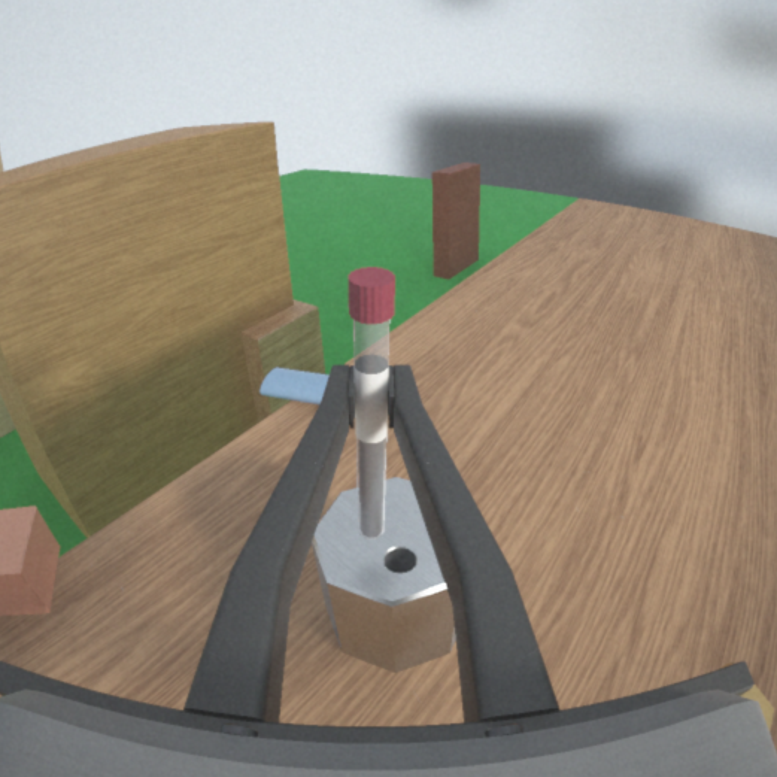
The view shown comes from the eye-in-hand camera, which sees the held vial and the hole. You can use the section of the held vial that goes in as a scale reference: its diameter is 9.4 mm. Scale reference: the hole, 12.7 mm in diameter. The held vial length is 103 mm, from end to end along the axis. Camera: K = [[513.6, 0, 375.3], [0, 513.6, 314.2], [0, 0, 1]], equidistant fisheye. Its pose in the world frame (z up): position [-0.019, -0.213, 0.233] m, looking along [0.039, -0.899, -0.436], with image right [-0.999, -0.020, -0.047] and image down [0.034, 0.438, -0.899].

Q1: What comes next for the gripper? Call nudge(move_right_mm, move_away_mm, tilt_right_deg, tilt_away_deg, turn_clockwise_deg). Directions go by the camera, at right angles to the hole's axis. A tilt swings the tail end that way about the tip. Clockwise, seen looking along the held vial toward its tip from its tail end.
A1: nudge(10.3, -2.5, -3, 4, 0)
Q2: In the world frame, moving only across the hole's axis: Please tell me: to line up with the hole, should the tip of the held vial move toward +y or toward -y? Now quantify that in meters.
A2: 0.002 m +y
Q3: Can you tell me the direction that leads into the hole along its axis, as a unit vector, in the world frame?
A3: [0.00, 0.00, -1.00]
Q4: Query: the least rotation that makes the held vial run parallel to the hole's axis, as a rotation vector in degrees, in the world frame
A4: [4, 3, 0]
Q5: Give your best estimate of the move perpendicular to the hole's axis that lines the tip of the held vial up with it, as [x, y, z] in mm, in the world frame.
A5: [-10.4, 2.0, 0.0]
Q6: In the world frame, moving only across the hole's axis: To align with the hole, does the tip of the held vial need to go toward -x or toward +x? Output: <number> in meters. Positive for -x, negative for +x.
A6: 0.010
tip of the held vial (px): [371, 531]
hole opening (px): [400, 559]
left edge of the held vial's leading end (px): [359, 531]
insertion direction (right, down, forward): [0.05, 0.90, 0.44]
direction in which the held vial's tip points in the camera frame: [-0.01, 0.87, 0.50]
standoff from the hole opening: 0.016 m
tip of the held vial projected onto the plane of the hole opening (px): [373, 556]
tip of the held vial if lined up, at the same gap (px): [399, 534]
